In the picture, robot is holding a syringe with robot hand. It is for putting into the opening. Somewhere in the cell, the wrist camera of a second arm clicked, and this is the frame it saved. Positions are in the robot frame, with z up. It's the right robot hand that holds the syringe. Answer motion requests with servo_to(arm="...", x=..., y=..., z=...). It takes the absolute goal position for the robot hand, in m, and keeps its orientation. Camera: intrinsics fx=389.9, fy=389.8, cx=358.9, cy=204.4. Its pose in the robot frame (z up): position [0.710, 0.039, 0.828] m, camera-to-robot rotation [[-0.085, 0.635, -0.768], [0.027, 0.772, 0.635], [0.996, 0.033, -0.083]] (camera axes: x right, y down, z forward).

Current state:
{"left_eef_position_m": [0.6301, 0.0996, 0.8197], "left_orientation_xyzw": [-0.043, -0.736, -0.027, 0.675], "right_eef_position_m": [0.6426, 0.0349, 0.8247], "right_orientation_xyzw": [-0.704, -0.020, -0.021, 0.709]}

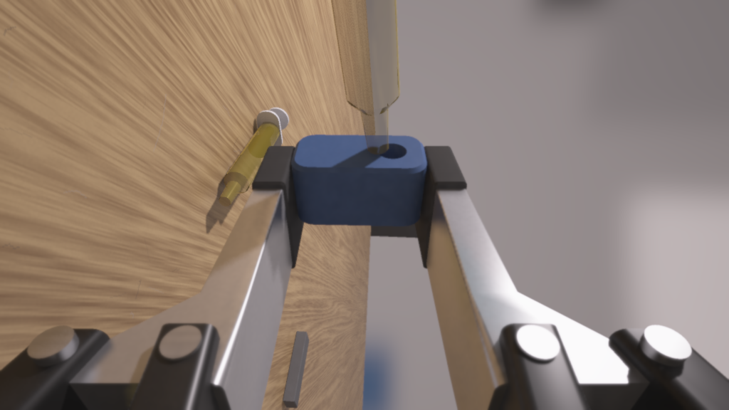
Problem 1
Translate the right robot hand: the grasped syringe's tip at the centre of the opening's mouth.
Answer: servo_to(arm="right", x=0.6428, y=0.0355, z=0.8279)
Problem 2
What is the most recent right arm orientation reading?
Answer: [-0.704, -0.020, -0.021, 0.709]
